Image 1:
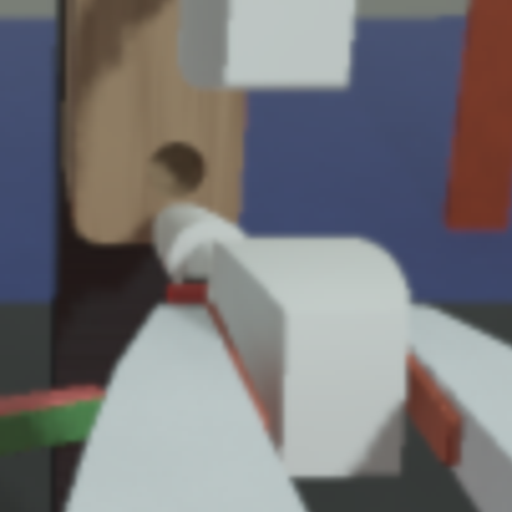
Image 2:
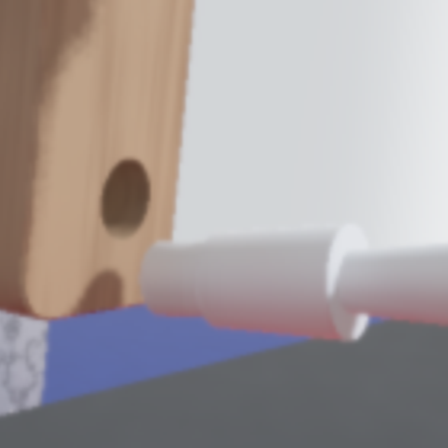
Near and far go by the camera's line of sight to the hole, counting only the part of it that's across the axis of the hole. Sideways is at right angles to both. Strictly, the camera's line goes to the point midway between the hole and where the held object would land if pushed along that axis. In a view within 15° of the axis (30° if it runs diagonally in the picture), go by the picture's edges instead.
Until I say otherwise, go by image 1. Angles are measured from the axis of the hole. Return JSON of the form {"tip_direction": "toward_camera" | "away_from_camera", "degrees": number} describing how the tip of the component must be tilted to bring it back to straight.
{"tip_direction": "toward_camera", "degrees": 6}
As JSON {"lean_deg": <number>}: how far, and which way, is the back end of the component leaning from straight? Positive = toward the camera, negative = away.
{"lean_deg": 6}
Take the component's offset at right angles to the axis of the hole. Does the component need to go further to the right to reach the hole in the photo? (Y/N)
Y
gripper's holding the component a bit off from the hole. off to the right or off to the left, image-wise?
to the left
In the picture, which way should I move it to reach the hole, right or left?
right
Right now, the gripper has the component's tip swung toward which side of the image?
Left
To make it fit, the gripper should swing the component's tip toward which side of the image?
Right
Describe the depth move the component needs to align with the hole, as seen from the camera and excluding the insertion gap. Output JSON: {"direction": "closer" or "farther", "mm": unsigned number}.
{"direction": "closer", "mm": 7}
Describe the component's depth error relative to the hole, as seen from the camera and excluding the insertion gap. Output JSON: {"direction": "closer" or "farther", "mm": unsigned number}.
{"direction": "farther", "mm": 7}
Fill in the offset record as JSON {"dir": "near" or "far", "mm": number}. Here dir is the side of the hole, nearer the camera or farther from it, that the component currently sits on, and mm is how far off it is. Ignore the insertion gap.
{"dir": "far", "mm": 7}
